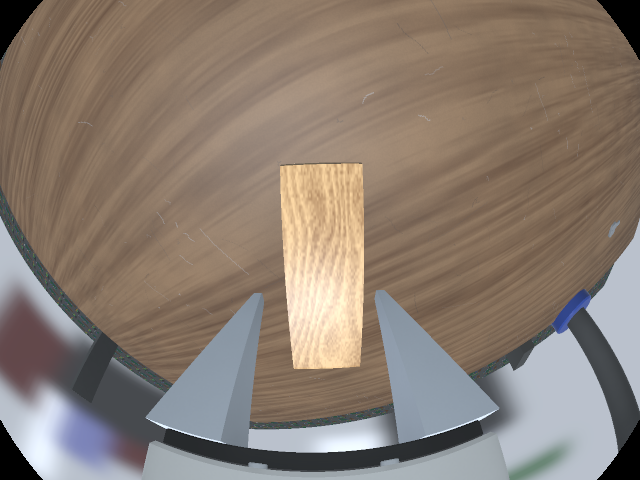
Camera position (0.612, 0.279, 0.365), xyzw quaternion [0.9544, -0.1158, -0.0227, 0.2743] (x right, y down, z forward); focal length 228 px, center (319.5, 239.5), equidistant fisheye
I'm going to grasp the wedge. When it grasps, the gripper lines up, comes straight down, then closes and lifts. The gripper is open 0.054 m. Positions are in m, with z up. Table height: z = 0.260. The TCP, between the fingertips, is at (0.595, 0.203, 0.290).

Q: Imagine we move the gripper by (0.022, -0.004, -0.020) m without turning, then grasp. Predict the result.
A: A finger hits the wedge on the way in.
